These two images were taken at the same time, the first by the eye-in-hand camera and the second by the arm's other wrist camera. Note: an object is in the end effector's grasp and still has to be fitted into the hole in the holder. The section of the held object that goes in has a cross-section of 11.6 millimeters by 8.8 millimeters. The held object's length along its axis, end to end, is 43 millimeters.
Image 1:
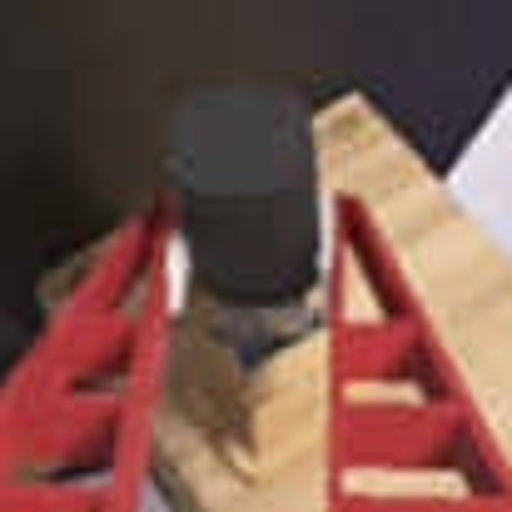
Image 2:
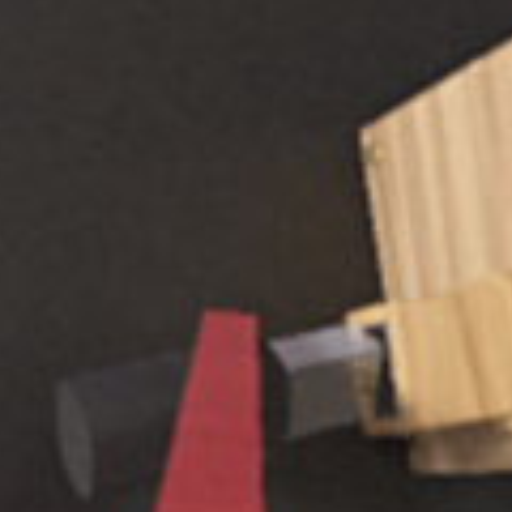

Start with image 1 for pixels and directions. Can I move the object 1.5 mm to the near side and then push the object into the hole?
Not yet. Swing the object's back end 2° right and 5° to the far side, pivoting on its leading end. Twist it 37° counterclockwise, as seen from its back end. Then make that move, and guide it straight in.

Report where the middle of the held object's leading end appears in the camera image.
[265, 311]

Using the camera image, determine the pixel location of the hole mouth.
[270, 327]

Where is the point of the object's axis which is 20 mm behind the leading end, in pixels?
[255, 241]

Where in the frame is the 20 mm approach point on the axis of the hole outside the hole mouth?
[266, 244]

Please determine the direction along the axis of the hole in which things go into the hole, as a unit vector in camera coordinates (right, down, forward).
[0.06, 0.52, 0.85]

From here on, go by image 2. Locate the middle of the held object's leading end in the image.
[366, 370]

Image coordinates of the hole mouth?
[381, 370]

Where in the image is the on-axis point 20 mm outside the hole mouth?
[246, 390]

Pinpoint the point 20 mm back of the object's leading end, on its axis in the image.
[237, 401]

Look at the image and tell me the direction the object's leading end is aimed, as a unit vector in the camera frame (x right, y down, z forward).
[0.91, -0.22, 0.34]

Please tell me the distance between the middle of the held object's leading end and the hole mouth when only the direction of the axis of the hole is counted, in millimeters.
1.5

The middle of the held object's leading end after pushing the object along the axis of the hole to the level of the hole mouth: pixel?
[376, 368]

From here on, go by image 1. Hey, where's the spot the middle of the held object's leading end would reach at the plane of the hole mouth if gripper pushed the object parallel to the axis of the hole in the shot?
[266, 317]

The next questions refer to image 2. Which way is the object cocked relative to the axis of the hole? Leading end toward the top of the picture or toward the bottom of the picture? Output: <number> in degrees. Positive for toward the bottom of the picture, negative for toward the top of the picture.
-5

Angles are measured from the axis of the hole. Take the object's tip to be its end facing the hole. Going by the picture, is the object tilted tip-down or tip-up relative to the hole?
tip-up

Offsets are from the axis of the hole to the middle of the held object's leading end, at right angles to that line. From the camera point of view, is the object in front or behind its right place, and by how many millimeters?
Behind, 1.5 mm

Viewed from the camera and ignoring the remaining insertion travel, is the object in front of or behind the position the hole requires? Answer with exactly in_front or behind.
behind
